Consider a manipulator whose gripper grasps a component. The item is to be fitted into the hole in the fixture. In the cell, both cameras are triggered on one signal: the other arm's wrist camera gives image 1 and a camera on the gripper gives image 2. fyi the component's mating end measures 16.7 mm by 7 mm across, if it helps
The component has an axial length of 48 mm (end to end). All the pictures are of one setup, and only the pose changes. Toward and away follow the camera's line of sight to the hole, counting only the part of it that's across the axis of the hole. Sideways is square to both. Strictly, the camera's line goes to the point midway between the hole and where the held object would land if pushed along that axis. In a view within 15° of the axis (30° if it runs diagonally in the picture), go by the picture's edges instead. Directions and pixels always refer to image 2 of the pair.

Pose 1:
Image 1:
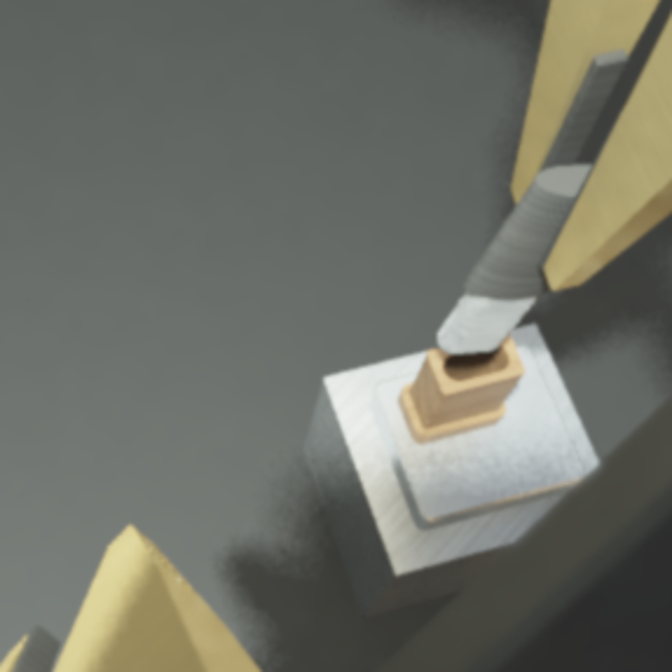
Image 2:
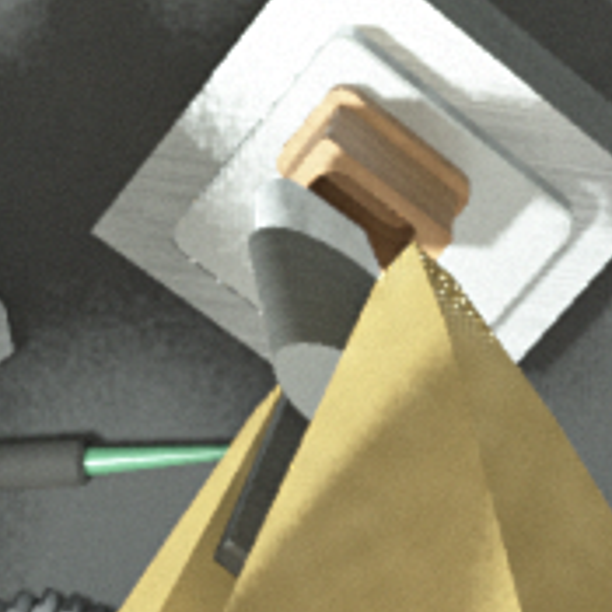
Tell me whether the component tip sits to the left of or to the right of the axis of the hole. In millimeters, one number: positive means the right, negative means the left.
-6.3

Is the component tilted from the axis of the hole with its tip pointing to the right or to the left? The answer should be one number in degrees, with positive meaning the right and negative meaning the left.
-14

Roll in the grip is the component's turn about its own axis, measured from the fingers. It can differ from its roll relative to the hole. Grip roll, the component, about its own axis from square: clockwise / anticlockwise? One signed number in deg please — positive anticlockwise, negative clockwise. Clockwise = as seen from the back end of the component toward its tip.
-1

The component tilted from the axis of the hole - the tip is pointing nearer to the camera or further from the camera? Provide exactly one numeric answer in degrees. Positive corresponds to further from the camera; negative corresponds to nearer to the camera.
-1

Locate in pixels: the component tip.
(310, 223)

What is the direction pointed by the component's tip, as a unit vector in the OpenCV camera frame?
[-0.26, -0.40, 0.88]

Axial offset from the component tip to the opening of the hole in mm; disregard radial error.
13.7 mm

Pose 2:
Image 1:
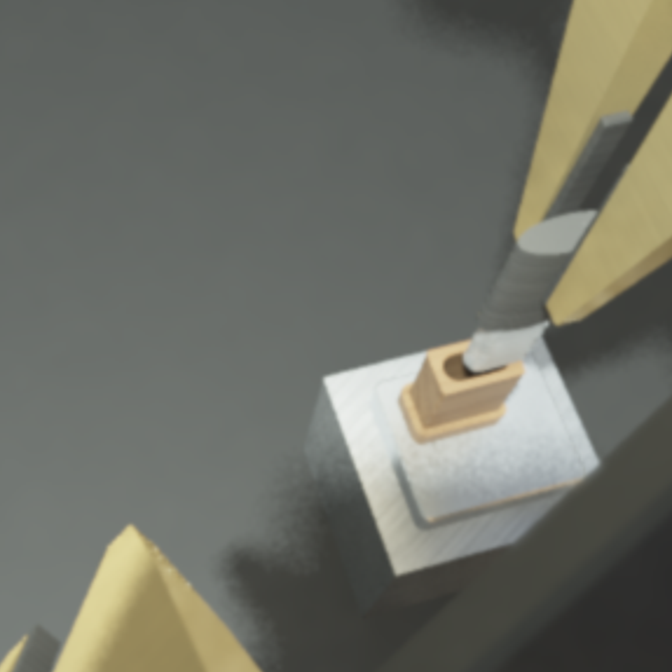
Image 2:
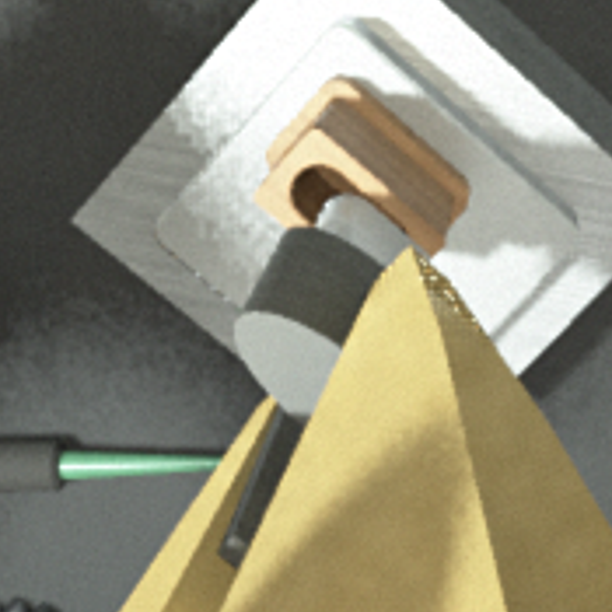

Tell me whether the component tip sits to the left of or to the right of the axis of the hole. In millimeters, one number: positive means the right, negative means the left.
4.5

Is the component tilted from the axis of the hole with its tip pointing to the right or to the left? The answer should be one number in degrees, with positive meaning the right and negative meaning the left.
0

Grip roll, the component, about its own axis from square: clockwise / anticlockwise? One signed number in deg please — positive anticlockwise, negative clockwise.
0

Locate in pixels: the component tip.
(378, 244)

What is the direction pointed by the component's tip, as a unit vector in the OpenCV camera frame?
[-0.01, -0.30, 0.95]

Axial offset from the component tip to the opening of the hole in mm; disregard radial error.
0.8 mm

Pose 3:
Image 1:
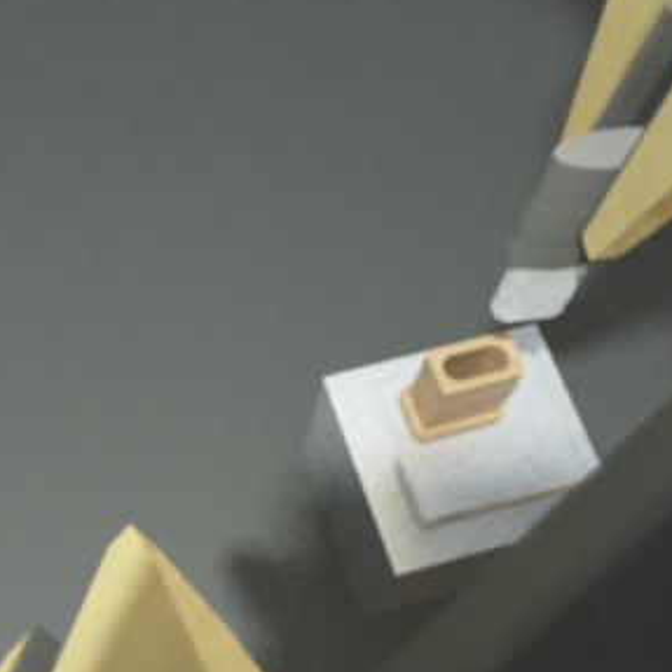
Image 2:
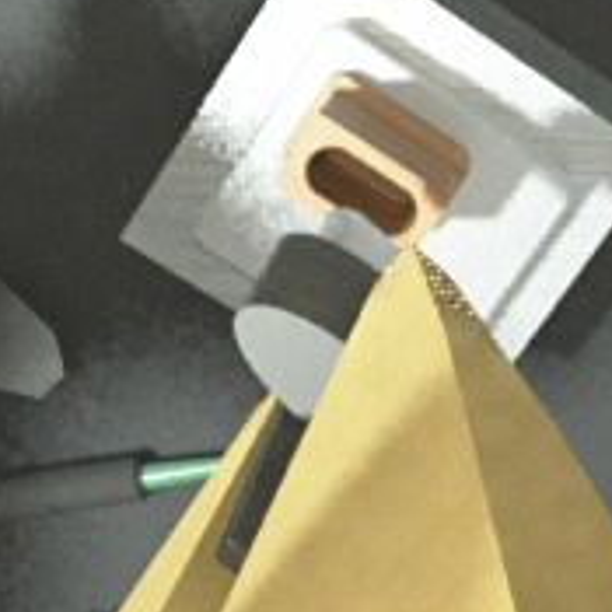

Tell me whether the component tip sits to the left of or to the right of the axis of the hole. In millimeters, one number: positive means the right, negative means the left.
4.6

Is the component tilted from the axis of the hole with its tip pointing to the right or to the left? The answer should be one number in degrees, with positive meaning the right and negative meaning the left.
0

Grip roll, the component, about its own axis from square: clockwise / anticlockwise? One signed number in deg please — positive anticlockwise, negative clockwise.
0

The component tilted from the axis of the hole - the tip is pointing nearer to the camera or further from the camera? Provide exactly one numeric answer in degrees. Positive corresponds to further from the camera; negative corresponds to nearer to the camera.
2

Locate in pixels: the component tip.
(372, 258)

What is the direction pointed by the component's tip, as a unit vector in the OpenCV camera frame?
[-0.03, -0.26, 0.97]

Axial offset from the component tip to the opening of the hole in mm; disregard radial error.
23.2 mm

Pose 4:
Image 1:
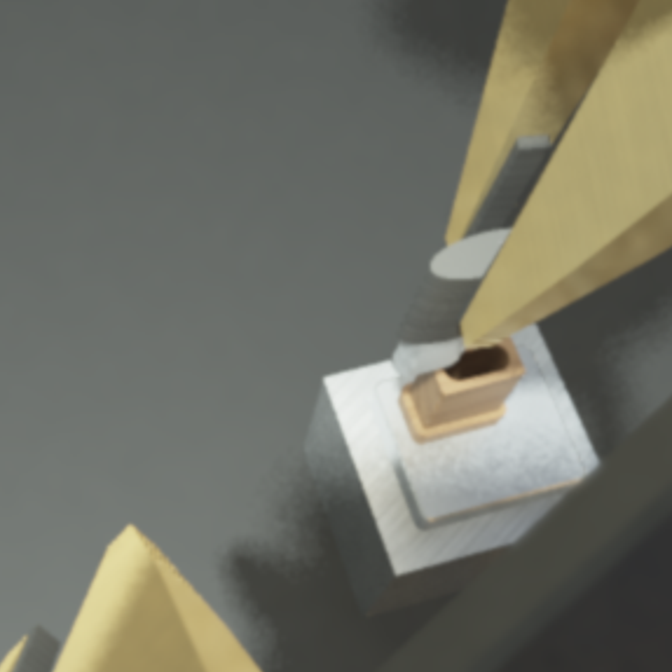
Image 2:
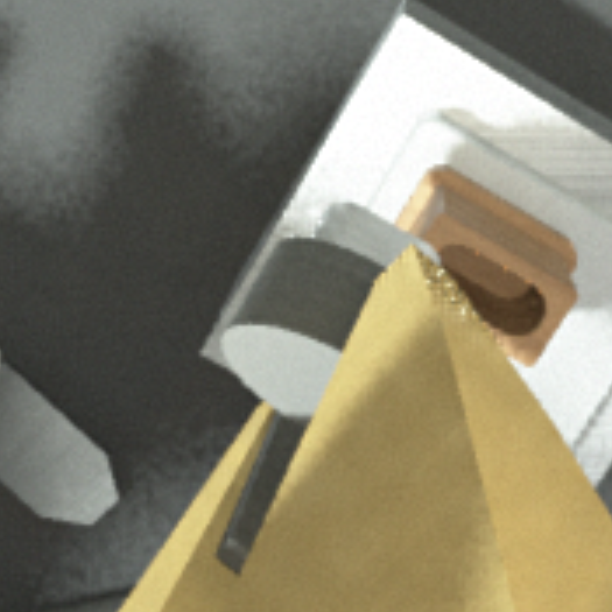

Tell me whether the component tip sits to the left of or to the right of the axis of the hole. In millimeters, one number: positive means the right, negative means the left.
-13.7

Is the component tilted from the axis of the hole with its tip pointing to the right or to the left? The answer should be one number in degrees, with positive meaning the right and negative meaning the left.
4

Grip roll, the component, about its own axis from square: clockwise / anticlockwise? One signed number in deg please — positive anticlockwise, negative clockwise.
11

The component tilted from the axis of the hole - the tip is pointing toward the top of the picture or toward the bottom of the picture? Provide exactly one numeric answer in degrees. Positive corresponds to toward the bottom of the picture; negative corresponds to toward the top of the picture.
-4

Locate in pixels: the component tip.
(381, 245)

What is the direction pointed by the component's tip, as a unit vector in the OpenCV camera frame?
[0.00, -0.30, 0.95]

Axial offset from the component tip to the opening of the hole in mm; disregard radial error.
9.2 mm

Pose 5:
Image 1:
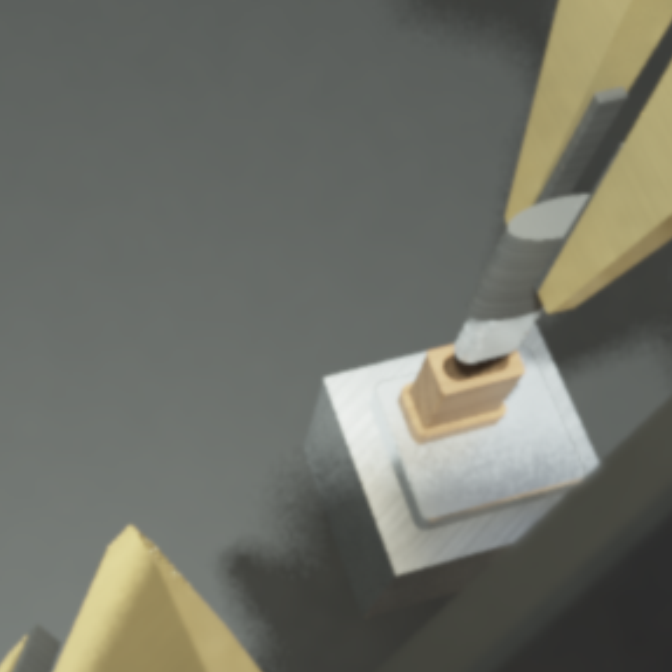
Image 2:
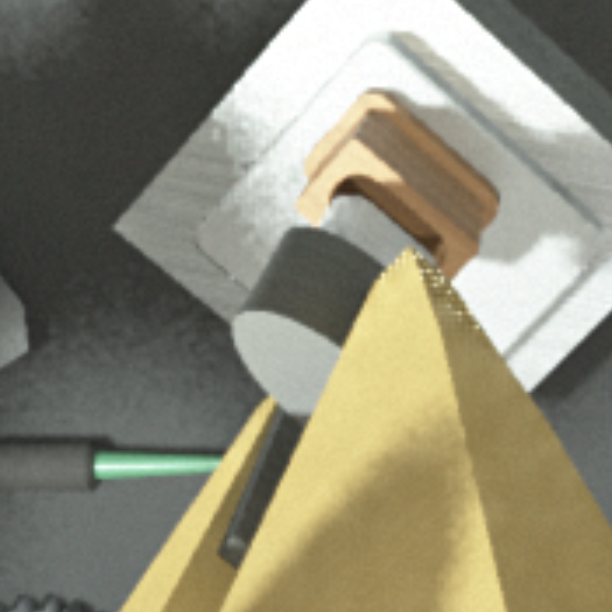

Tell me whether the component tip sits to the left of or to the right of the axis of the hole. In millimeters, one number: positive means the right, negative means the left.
0.0

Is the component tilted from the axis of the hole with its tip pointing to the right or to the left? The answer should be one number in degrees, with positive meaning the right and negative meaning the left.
0

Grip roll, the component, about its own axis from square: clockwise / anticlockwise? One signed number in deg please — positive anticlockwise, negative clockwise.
0

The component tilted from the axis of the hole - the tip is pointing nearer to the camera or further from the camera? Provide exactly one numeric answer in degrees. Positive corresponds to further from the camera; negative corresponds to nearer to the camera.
0

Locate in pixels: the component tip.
(381, 245)

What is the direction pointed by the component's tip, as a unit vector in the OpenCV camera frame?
[0.00, -0.30, 0.95]

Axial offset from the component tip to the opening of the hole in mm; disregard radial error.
7.9 mm

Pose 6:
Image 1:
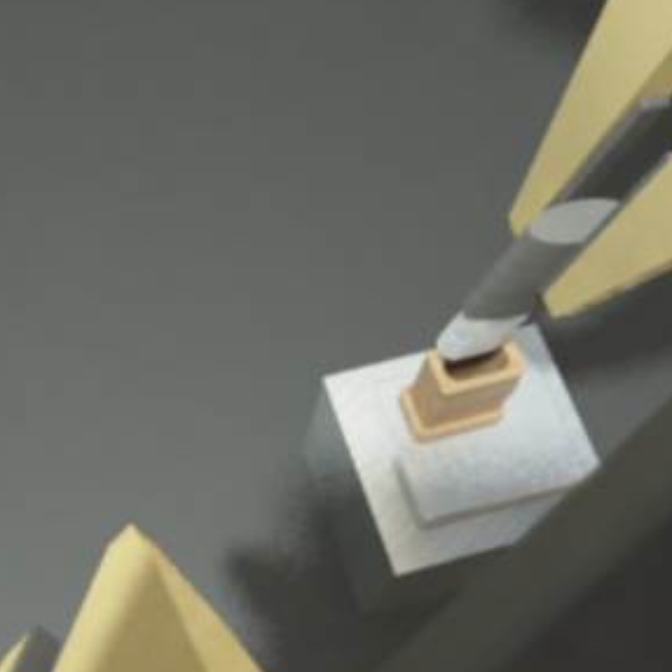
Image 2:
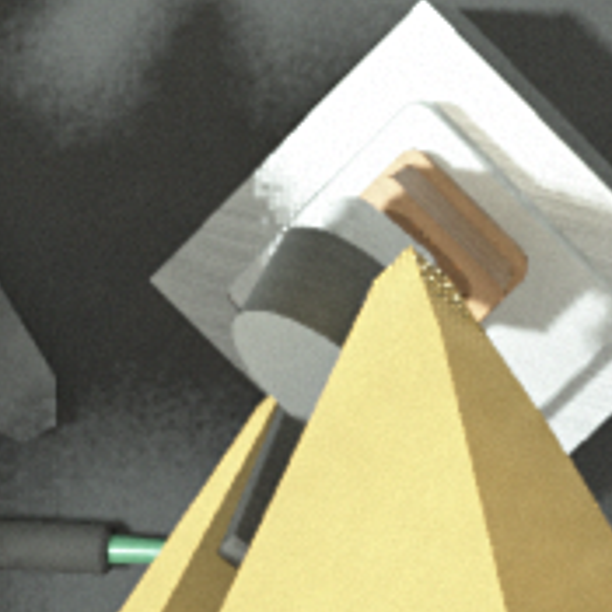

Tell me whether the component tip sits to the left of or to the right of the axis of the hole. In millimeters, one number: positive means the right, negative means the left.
-2.9

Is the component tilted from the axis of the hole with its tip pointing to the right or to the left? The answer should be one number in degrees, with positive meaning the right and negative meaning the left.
-3

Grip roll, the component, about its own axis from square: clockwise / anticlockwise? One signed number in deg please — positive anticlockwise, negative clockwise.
0

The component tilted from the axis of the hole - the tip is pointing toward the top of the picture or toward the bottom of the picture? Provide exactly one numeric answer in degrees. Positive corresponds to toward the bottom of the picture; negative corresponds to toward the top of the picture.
-9

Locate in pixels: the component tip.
(381, 245)

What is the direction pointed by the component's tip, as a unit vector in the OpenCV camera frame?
[0.00, -0.30, 0.95]

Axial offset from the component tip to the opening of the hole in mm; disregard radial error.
10.1 mm
